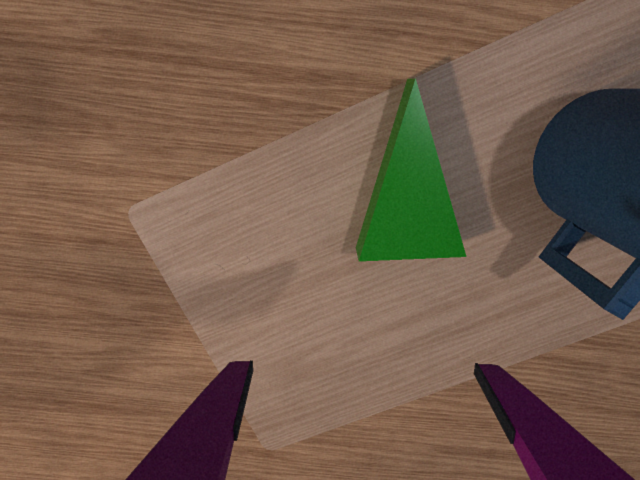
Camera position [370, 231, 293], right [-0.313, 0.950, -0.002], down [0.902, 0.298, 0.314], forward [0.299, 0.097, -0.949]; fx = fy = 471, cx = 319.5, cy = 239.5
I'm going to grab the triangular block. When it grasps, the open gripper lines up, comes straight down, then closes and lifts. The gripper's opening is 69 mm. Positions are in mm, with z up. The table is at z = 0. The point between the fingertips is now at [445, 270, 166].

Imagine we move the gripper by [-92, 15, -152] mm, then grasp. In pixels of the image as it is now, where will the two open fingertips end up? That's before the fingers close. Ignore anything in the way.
[359, 84] and [482, 86]

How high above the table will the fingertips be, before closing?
14 mm

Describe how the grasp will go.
It's held firmly, and lifts cleanly.
